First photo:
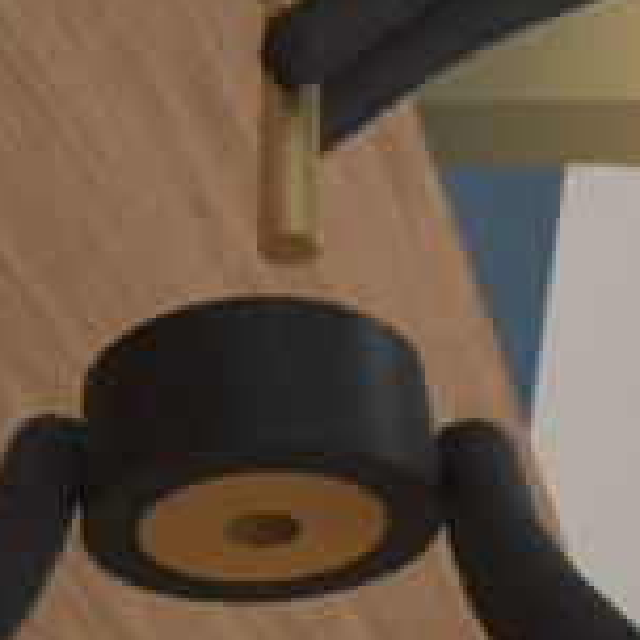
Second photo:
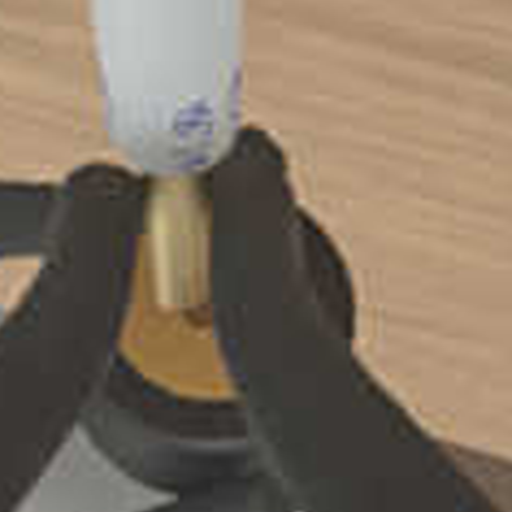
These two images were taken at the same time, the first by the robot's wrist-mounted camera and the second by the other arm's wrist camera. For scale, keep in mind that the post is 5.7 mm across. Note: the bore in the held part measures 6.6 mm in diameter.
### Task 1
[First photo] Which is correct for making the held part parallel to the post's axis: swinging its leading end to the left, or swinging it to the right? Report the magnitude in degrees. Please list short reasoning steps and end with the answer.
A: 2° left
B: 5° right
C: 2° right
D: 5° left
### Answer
Leading end at (253, 384)
10 mm back along its center line: (260, 488)
If it were straight, that would be at (251, 490)
The difference has a component of 9.1 px to the right
At about 11.93 px/mm, that's 9.1 / 11.93 = 0.8 mm
Its rear end leans asin(0.8 / 10) = 5° that way, so its leading end points to the left
Answer: B
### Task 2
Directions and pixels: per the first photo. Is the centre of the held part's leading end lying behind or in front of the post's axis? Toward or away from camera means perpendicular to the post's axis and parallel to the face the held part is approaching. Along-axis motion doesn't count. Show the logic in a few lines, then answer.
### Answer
The first photo: leading end at (253, 384), post at (288, 249)
The second photo: leading end at (210, 301), post at (180, 281)
Let g be the gap along the axis, d the offset away from the first photo's camera, and s the offset to the right in the first photo
s ≈ -2.9 mm
In the first photo it looks 12.0 mm out along the axis: 0.84 g + 0.54 d + 0.01 s = 12.0
In the second photo it looks 2.9 mm across the axis (right is positive): 1.0 d - 0.04 s = 2.9
Solving: g = 12.5 mm, d = 2.8 mm
Answer: behind
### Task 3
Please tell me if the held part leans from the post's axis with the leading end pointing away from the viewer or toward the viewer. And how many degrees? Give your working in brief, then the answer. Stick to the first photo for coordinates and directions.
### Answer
Leading end at (253, 384)
10 mm back along its center line: (260, 488)
If it were straight, that would be at (251, 490)
The difference has a component of 2.1 px toward the viewer
At about 4.96 px/mm, that's 2.1 / 4.96 = 0.4 mm
Its rear end leans asin(0.4 / 10) = 2° that way, so its leading end points away from the viewer
Answer: 2° away
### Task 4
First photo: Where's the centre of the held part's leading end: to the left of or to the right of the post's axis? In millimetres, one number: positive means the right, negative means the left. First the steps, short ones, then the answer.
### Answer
Leading end at (253, 384), post at (288, 249)
Gap along the axis ≈ 12.4 mm
Pushed straight on, it lands at (256, 264)
Its miss has a component of 31.9 px to the left
Scale that way ≈ 10.93 px/mm
Offset = 31.9 / 10.93 = 2.9 mm
Answer: -2.9
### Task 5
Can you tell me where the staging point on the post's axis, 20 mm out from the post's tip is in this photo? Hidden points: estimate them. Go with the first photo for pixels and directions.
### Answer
(286, 450)
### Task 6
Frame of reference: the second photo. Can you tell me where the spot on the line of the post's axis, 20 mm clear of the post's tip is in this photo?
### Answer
(183, 356)
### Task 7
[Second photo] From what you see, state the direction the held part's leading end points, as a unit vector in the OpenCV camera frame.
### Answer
[0.03, -0.67, -0.75]
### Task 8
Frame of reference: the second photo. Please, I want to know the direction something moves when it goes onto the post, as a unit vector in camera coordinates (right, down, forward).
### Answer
[-0.02, -0.61, -0.79]
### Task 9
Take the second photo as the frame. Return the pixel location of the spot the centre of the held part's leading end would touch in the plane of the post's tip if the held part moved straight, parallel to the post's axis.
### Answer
(209, 251)
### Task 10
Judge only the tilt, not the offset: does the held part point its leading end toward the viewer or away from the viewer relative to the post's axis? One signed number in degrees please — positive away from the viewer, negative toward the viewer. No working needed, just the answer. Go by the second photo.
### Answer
4
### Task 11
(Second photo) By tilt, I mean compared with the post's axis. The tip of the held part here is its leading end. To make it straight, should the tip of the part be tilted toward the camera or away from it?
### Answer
The tip should be tilted 4° toward the camera.
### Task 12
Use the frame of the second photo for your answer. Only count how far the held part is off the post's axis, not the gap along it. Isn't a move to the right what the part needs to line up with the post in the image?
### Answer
No
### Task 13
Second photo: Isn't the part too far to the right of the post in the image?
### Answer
Yes
